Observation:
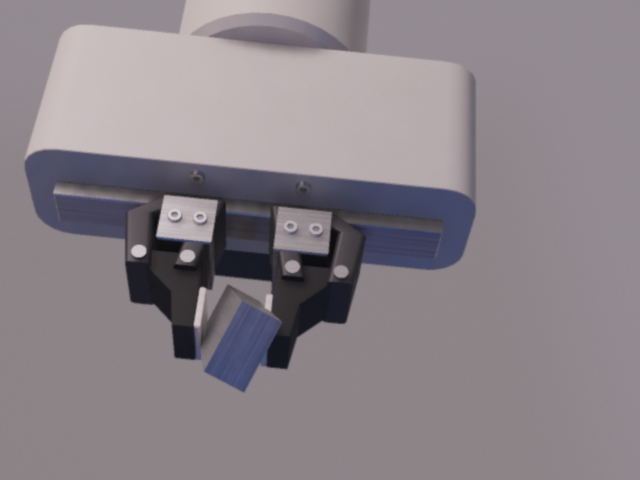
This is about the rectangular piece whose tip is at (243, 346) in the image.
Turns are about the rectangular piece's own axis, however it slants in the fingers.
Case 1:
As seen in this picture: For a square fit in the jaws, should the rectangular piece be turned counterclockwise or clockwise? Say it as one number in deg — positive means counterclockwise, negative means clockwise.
23
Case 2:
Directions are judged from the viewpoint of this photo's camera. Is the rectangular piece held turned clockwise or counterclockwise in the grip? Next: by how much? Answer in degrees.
23 degrees clockwise
